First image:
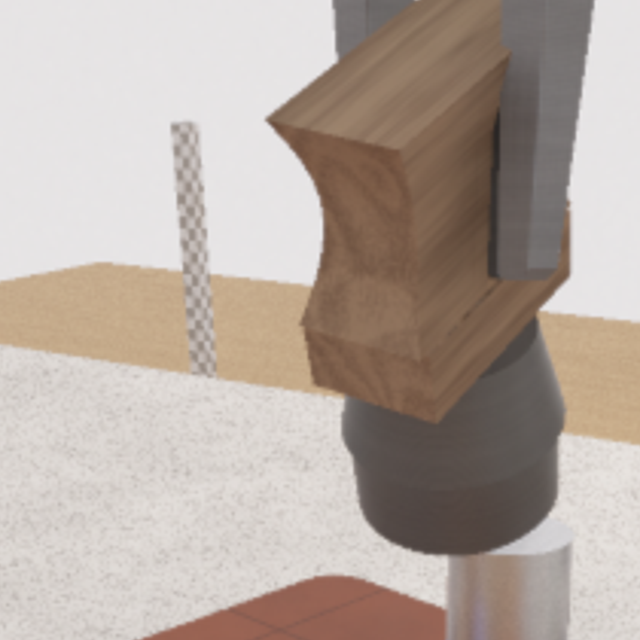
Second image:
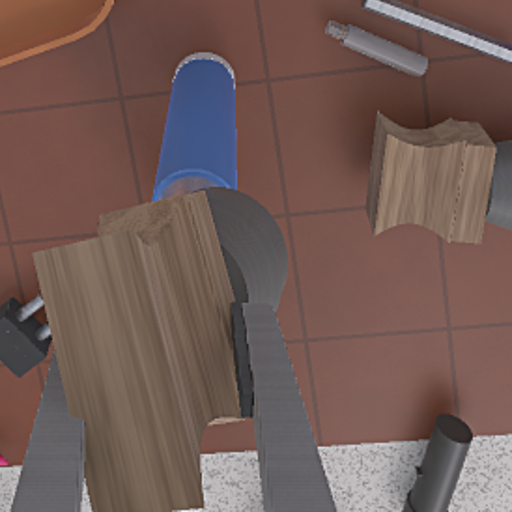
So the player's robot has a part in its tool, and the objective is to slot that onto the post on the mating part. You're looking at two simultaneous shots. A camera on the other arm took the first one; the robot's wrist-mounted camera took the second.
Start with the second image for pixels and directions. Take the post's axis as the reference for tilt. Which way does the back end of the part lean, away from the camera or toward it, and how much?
Toward the camera, 17 degrees.
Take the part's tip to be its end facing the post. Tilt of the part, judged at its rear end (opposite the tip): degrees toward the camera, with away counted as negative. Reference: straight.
17°
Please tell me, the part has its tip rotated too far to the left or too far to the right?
Too far to the right.
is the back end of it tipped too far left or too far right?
left
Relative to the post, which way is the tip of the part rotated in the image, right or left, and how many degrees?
Right, 15 degrees
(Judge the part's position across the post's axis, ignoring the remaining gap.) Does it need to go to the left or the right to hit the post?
left
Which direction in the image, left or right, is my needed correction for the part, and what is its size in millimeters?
Left, 7.6 mm
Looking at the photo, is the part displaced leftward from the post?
No
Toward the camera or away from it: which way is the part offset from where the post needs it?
Toward
